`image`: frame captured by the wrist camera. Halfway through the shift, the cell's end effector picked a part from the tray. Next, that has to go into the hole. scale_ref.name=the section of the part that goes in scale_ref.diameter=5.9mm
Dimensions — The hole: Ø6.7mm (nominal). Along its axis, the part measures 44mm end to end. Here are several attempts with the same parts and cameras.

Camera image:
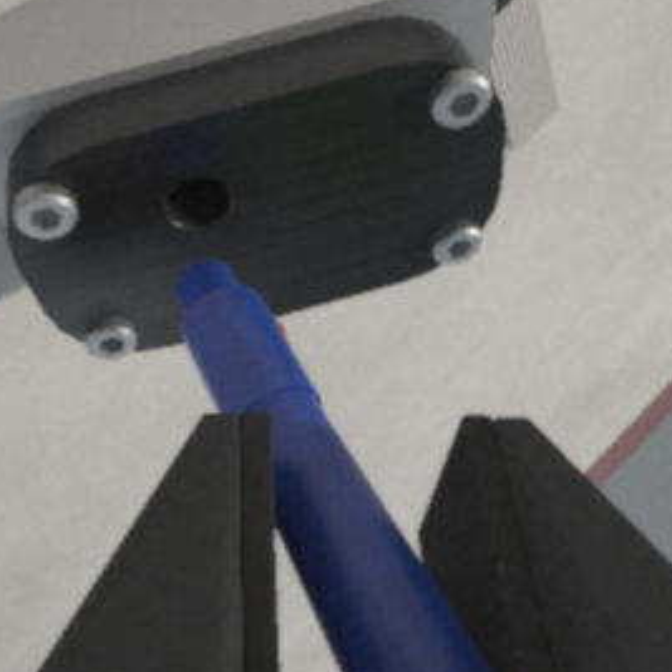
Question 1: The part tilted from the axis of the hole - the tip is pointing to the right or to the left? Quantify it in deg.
left, 11°
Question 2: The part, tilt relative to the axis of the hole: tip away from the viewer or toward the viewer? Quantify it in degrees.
away, 3°
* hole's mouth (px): (198,203)

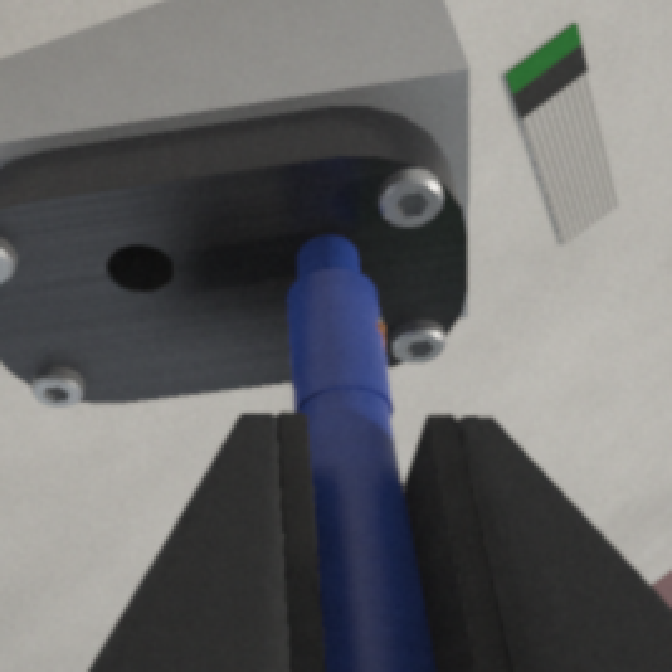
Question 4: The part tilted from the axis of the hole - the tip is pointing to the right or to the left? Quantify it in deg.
0°
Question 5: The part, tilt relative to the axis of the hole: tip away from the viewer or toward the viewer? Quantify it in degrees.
toward, 3°
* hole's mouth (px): (140,269)

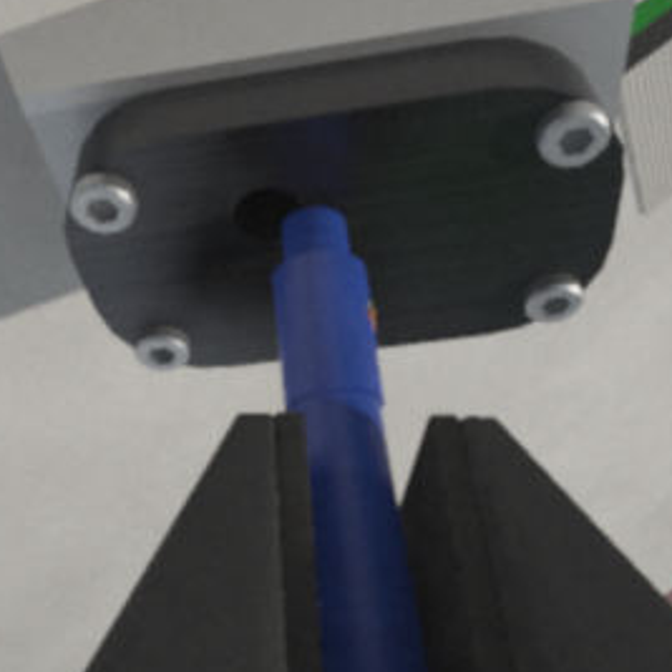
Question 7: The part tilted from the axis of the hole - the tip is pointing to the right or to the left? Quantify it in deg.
left, 2°
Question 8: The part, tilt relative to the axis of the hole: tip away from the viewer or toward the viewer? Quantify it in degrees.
toward, 15°
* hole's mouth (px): (267,216)

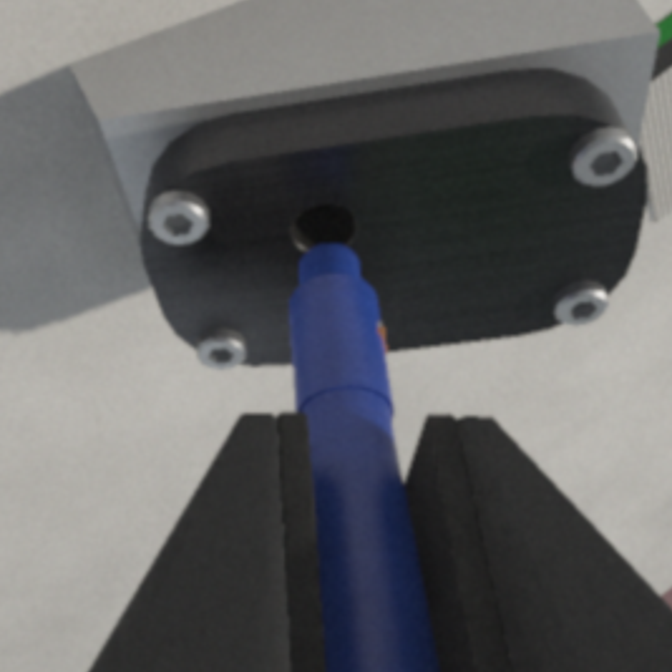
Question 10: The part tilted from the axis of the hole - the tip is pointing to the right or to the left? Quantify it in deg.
0°
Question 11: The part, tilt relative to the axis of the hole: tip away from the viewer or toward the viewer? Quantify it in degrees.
0°
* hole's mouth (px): (324,229)

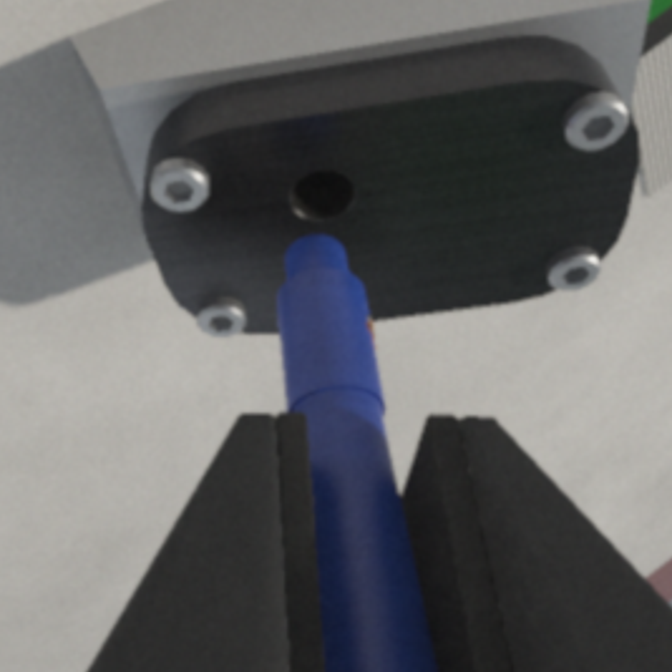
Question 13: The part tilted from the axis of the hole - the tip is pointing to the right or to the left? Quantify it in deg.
left, 1°
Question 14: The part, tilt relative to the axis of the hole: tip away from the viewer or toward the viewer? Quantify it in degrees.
toward, 3°
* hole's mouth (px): (322,196)

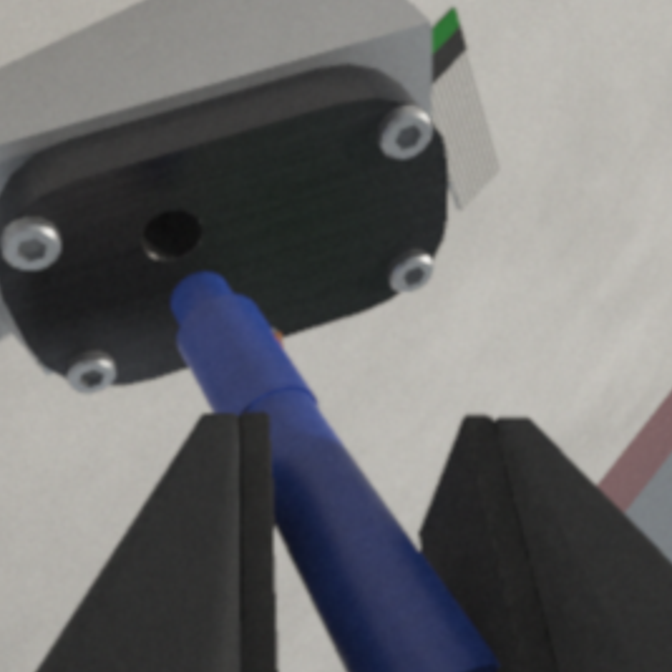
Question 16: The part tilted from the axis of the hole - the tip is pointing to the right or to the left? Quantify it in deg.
left, 8°
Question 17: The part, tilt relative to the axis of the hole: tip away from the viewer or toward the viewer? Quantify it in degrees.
0°
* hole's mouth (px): (172,235)

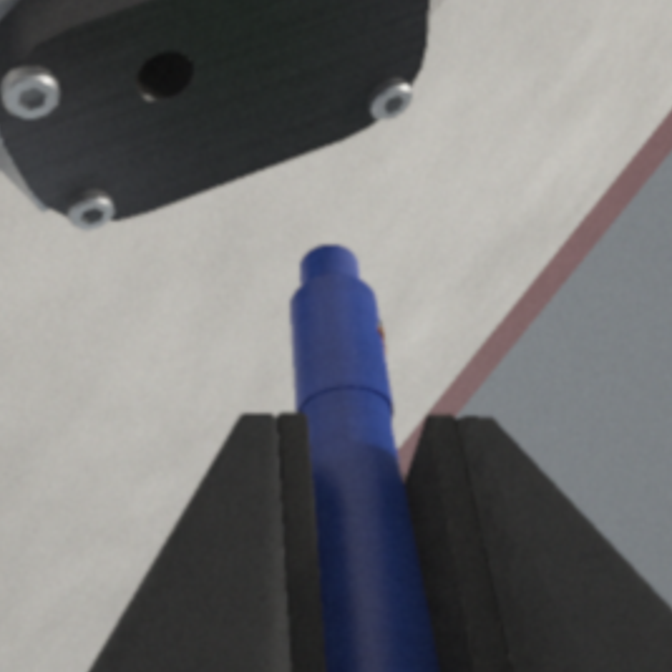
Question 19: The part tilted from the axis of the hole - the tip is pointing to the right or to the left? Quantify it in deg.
right, 15°
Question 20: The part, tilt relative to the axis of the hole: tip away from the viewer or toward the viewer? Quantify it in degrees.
away, 15°
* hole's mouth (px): (165,76)

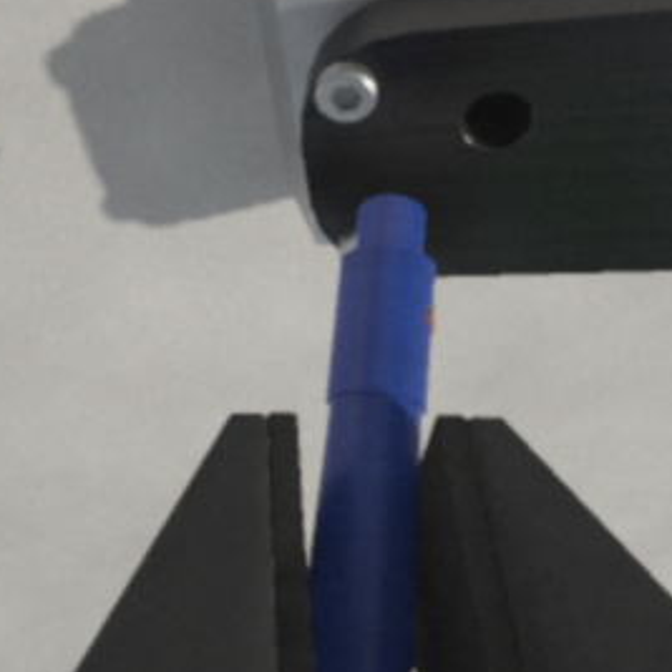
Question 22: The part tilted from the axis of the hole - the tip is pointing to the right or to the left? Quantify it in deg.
right, 4°
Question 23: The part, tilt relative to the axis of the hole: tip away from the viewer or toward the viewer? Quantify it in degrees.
toward, 21°
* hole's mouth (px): (497,121)
